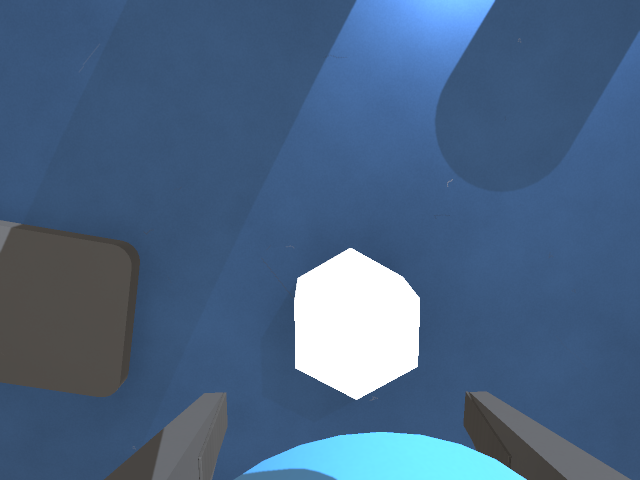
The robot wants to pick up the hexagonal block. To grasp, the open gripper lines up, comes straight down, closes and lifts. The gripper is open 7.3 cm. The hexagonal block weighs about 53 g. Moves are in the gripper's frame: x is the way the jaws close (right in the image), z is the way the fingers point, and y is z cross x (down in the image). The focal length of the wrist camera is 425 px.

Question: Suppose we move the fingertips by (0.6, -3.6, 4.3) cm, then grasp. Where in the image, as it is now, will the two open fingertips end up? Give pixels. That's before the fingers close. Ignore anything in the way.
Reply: (260, 262) and (446, 262)

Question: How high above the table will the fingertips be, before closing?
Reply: 2.0 cm

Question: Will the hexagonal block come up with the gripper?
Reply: No.

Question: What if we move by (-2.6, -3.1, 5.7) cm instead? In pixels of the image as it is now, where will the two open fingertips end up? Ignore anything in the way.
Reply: (189, 266) and (361, 267)

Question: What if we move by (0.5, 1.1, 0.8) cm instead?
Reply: (246, 427) and (467, 426)
